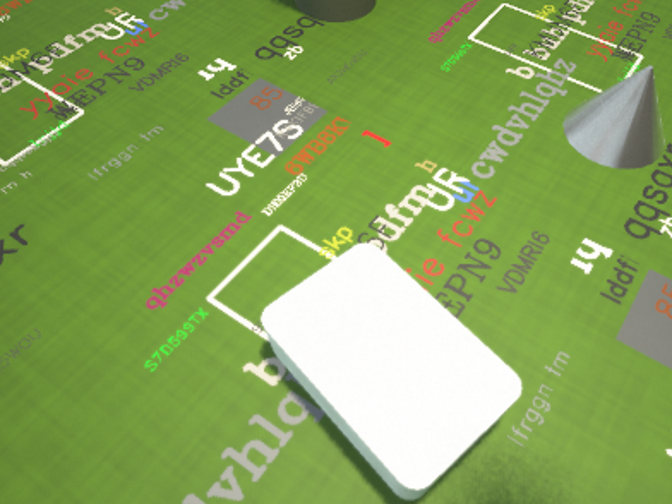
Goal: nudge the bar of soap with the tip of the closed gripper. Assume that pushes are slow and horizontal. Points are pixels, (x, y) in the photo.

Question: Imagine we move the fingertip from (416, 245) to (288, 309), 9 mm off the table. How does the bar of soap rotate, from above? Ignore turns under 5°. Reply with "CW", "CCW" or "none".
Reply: CCW
